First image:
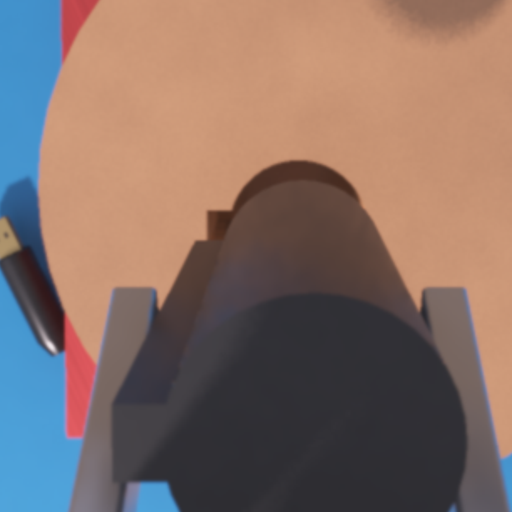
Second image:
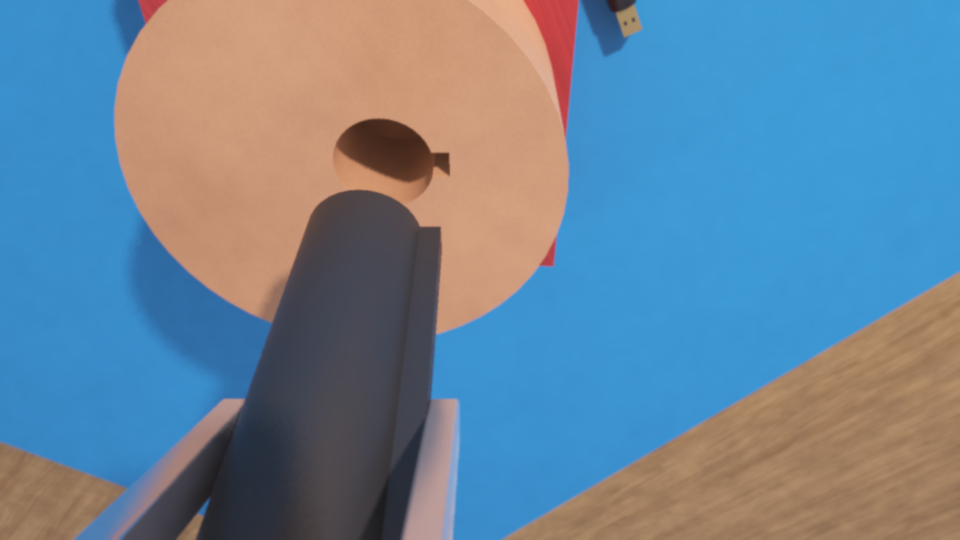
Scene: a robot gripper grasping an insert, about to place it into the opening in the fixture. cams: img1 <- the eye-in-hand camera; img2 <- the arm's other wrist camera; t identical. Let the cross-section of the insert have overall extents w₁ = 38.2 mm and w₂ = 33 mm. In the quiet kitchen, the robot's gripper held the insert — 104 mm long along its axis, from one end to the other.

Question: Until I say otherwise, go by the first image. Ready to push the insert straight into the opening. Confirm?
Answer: Yes. It's lined up and straight, so slide it straight in.
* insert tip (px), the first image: [302, 260]
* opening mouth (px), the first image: [298, 229]
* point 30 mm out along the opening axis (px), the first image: [301, 250]
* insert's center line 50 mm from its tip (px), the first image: [306, 320]
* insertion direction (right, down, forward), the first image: [-0.01, -0.06, 1.00]
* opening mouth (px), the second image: [383, 164]
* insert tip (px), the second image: [365, 238]
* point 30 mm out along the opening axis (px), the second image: [371, 216]
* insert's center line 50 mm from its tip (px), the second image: [335, 370]
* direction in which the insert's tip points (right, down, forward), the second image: [0.00, -0.63, 0.77]
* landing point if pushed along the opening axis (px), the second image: [383, 164]
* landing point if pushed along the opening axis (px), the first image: [298, 229]
